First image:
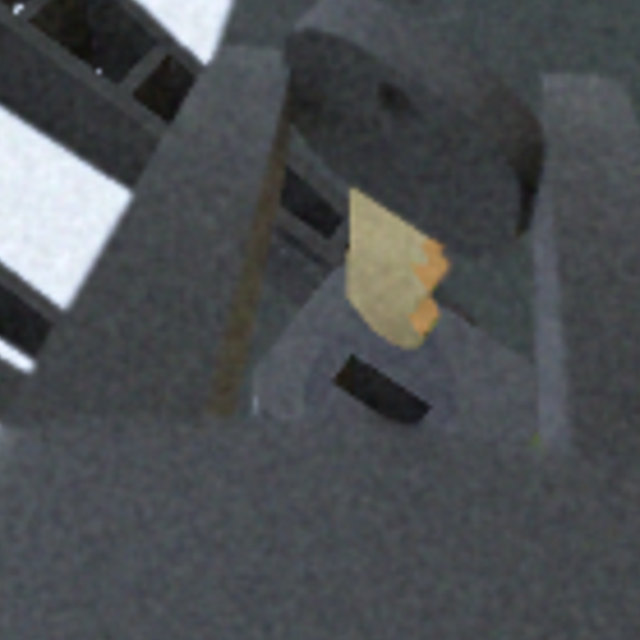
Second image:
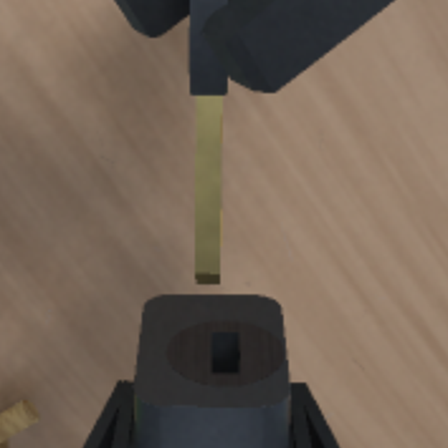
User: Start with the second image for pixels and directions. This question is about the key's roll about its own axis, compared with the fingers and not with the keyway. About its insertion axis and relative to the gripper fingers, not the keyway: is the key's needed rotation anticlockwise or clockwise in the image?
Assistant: anticlockwise

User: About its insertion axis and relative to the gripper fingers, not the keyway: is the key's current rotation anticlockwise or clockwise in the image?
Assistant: clockwise

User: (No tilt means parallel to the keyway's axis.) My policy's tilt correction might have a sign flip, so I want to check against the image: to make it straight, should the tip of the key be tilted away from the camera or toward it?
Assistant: The tip should be tilted away from the camera.

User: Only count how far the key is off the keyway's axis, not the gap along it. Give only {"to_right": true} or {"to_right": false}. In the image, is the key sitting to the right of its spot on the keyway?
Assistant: {"to_right": false}

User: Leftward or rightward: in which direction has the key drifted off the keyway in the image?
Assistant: Leftward

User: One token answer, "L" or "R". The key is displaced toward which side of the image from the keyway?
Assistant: L
